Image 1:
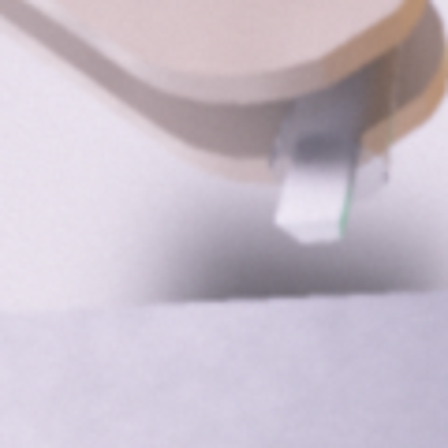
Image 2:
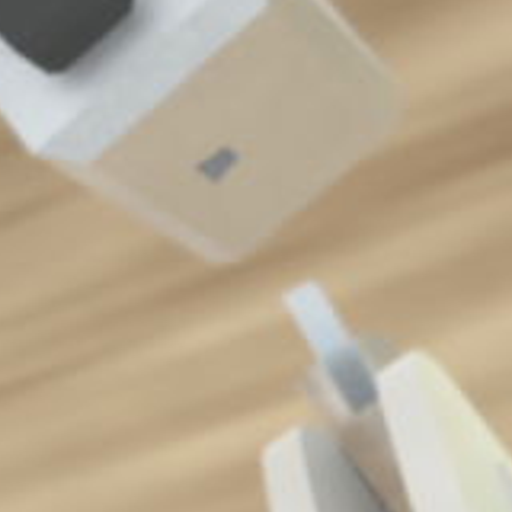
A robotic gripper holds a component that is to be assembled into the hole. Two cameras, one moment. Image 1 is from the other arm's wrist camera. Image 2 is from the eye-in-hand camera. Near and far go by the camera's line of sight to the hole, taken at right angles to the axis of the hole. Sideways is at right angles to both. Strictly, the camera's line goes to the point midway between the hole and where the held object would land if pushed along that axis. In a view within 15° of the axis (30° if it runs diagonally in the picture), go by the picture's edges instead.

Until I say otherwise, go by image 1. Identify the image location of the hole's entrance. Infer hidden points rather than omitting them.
[264, 356]
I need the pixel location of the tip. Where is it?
[314, 230]
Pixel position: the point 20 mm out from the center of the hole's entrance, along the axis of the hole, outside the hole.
[323, 155]
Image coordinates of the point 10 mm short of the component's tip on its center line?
[340, 125]
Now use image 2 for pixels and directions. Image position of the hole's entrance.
[218, 163]
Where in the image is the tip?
[302, 293]
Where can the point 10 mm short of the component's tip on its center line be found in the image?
[377, 418]
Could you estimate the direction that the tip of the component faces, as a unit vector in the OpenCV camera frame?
[-0.47, -0.84, 0.29]
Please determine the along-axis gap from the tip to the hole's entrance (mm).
10.5
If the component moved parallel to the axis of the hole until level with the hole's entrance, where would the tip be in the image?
[212, 180]
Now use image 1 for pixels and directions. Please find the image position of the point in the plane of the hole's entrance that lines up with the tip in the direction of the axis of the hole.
[282, 343]
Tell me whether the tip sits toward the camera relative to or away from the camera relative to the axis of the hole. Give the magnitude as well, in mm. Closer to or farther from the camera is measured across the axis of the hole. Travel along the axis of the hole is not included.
1.7 mm toward
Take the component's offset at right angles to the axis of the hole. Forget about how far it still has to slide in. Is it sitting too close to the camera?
Yes
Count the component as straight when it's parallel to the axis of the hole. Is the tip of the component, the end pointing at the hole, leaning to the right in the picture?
Yes
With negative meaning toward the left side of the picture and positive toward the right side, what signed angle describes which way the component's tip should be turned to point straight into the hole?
-2°
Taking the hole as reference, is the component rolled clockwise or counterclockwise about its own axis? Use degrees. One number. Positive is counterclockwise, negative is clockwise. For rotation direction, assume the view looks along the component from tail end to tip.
-6
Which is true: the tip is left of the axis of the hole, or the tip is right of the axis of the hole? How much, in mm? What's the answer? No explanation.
0.8 mm right
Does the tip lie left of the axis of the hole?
no
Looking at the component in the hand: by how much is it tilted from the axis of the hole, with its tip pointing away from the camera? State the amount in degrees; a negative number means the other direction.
7
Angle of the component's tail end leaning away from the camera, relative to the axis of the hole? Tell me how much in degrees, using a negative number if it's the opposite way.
-7
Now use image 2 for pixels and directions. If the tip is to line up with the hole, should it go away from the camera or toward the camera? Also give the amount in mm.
1.6 mm toward
